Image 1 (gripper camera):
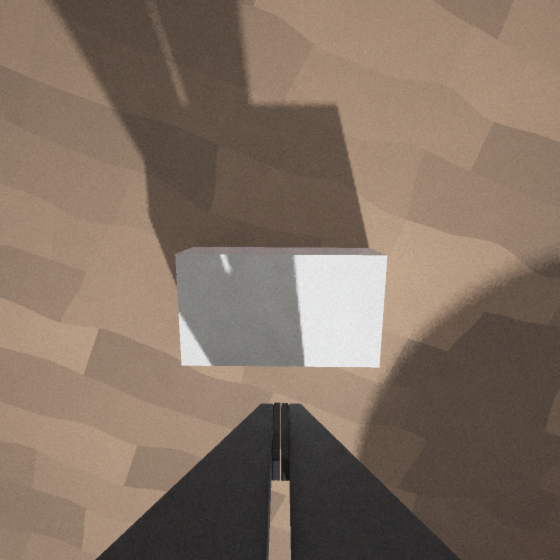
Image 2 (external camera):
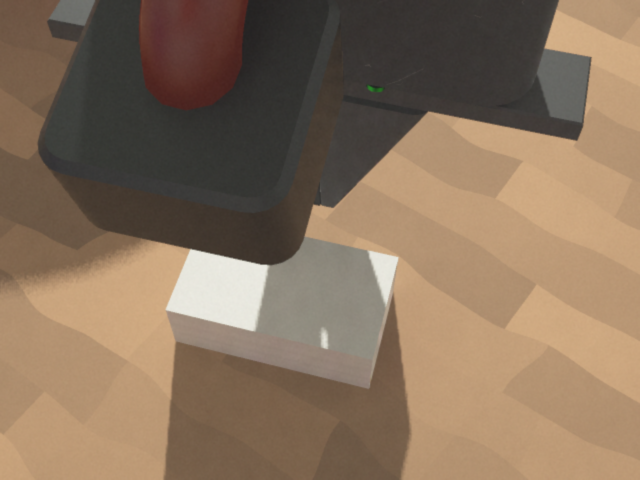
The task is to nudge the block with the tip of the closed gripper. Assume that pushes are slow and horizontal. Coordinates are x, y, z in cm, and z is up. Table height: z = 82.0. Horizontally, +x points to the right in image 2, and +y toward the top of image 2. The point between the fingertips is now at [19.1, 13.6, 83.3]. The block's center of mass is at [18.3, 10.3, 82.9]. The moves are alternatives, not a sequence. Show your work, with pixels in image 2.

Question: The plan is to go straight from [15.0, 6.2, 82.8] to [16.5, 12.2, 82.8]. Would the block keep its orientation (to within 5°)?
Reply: Center of mass: [285, 299]
Path: [151, 440] to [227, 244]
Looking along the push, its line passes 2.2 cm left of the center of mass.
Pushing on the left turns it clockwise.
Answer: No.

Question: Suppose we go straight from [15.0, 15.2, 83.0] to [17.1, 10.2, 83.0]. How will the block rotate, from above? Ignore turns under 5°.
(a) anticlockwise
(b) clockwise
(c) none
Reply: Center of mass: [285, 299]
Path: [183, 160] to [243, 302]
Looking along the push, its line passes 1.1 cm right of the center of mass.
Pushing on the right turns it counterclockwise.
Answer: a

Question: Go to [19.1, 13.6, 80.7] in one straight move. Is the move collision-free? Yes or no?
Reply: Path of the gripper's tip: [315, 197] to [315, 245]
Height above the table: 1.3 cm to -1.3 cm
After 1.3 cm, a finger hits the table at [312, 213].
Answer: No
